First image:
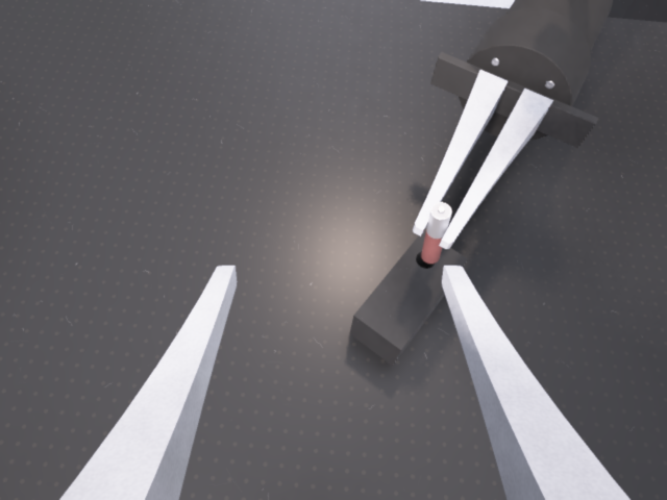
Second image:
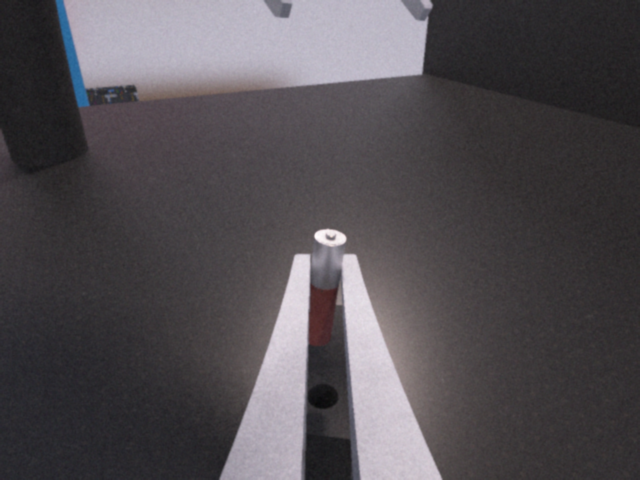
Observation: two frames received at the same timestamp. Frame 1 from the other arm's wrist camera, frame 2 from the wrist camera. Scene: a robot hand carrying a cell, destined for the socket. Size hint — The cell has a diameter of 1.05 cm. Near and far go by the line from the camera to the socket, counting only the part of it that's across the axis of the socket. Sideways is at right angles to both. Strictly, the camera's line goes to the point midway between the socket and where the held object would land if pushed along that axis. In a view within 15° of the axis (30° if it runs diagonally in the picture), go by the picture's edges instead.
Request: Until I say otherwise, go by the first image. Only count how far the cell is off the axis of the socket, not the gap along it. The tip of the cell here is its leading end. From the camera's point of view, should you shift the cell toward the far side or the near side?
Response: The far side
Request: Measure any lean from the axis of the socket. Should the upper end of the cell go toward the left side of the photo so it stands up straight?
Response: No
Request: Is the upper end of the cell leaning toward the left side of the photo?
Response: Yes
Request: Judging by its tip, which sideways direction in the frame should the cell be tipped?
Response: Left
